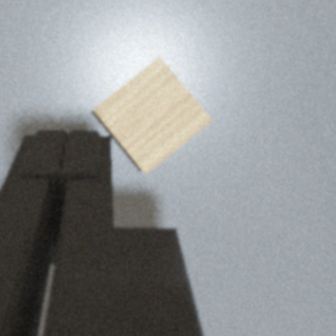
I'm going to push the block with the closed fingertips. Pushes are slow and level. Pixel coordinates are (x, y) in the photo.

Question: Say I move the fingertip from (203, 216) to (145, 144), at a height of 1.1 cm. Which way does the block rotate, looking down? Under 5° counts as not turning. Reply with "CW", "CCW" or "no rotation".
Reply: CW
